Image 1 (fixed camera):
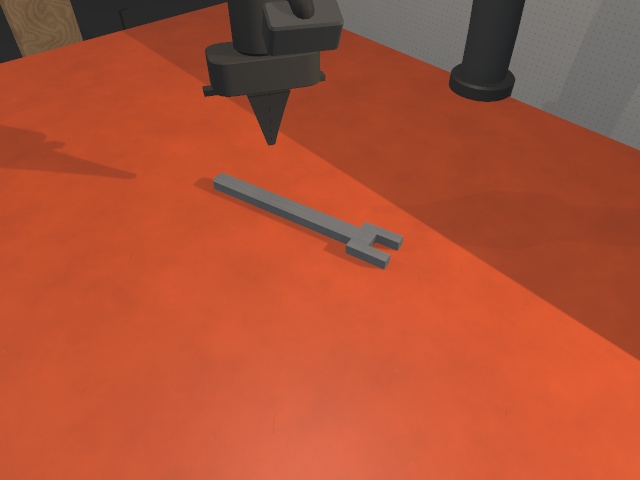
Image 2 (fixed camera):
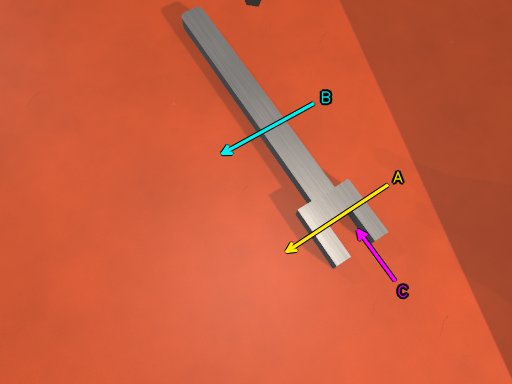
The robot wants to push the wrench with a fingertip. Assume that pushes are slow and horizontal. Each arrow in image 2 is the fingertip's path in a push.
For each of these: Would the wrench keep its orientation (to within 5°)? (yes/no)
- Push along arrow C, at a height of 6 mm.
yes
